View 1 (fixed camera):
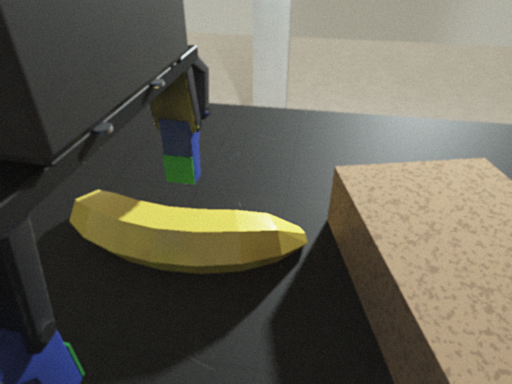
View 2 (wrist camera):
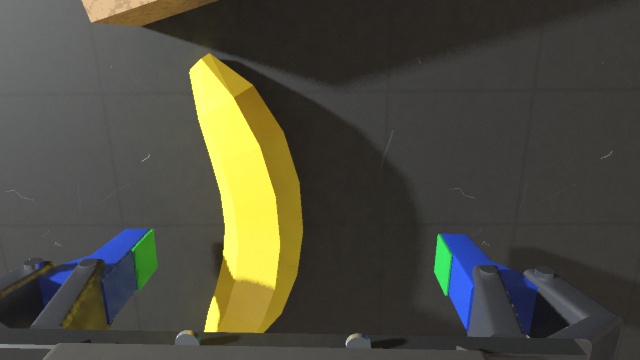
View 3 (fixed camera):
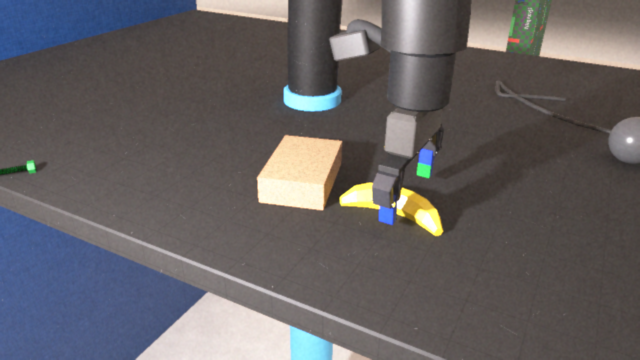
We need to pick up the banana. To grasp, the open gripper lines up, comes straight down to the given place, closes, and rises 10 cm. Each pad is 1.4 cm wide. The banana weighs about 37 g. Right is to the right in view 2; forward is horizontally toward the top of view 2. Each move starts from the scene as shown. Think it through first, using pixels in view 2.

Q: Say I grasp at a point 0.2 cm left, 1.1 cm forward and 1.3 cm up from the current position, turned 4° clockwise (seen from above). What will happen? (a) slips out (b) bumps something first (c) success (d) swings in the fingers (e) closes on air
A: Open fingertips: (126, 226) and (439, 252)
Their height above the table: 2.6 cm
Way in: clear.
Between the pads: nothing. They close 0.3 cm short of it.
Answer: e

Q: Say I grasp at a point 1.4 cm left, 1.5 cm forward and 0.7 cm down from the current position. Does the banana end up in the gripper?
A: Open fingertips: (120, 201) and (395, 205)
Their height above the table: 0.6 cm
Way in: clear.
The fingers overlap it by 1.7 cm from their tips.
Width at the pads: 2.7 cm
Once gripped, the pads press on it head-on.
Weight: about 37 g
Center of mass: (250, 227), 0.7 cm horizontally from the middle of where it's gripped
The pads can hold that.
Answer: Yes.
